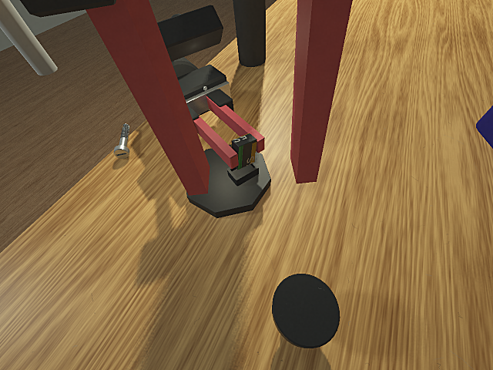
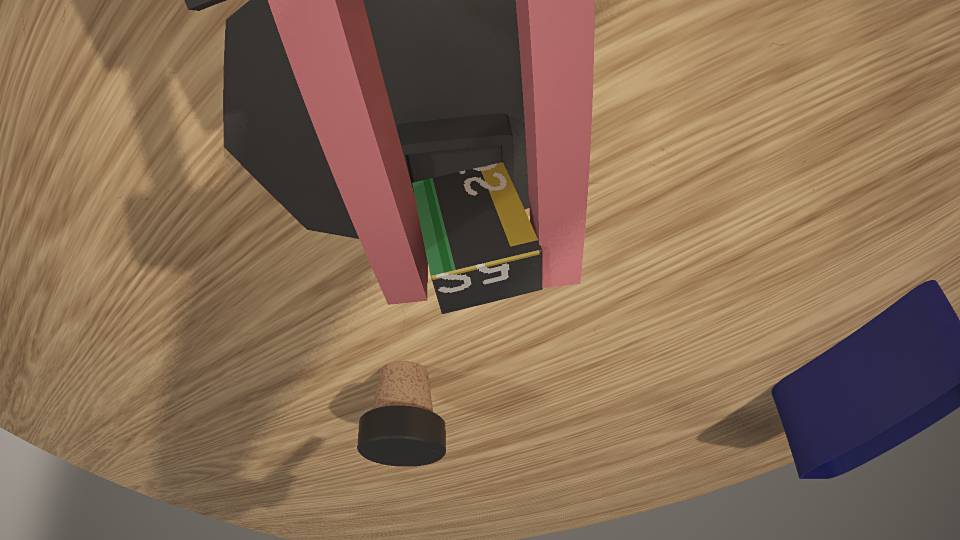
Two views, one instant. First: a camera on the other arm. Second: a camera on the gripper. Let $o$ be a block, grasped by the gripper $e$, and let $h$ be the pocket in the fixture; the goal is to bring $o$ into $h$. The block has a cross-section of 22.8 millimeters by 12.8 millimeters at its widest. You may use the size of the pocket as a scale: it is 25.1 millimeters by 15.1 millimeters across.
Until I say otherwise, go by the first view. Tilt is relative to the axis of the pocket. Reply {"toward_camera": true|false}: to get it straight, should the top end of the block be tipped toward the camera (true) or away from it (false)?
{"toward_camera": true}

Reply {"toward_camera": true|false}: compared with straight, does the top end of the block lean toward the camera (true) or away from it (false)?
{"toward_camera": false}

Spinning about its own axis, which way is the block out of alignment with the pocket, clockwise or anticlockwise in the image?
It's out anticlockwise.

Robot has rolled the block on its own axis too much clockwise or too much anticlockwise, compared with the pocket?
anticlockwise

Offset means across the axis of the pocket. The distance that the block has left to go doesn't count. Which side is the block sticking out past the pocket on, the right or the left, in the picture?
right

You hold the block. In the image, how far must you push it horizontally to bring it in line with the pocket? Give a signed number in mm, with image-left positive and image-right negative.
+1 mm

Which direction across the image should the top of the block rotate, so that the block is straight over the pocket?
Left
